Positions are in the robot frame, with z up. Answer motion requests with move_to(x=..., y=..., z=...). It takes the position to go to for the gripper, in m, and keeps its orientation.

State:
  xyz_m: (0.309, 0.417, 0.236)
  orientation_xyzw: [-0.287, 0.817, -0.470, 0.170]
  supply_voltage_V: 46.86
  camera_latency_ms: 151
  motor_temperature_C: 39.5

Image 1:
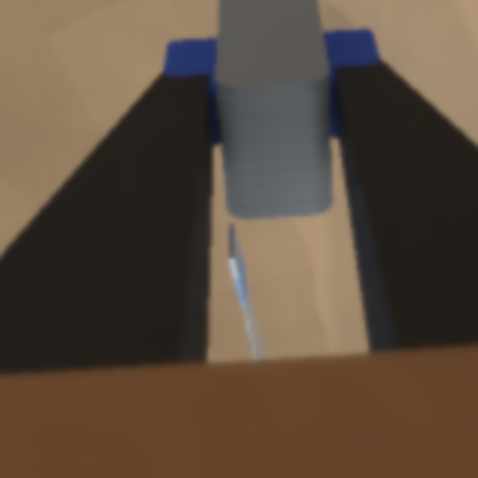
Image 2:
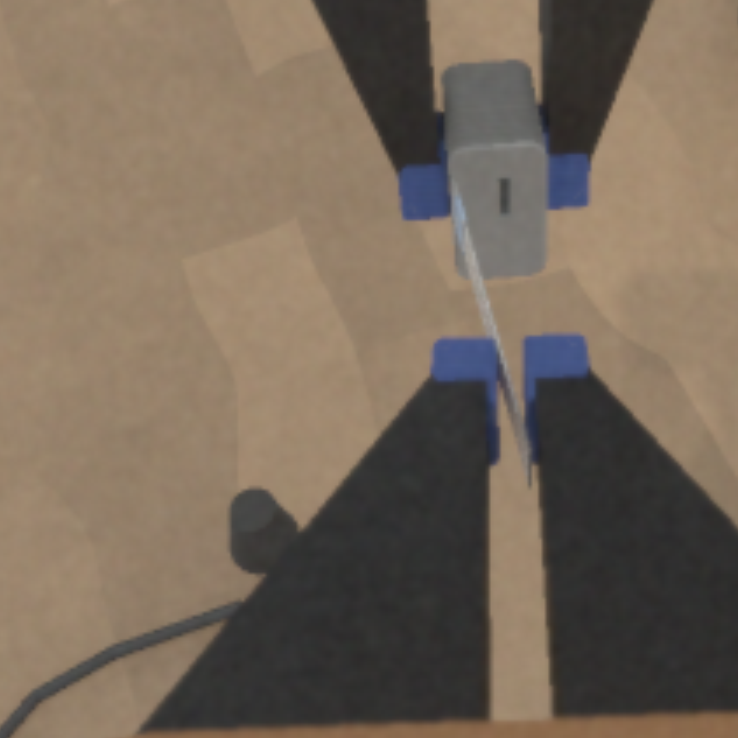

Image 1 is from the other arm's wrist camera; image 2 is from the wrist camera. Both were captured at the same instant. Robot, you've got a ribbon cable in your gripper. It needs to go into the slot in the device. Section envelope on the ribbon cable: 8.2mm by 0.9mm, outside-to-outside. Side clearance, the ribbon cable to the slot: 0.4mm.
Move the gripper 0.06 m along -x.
move_to(x=0.249, y=0.417, z=0.236)
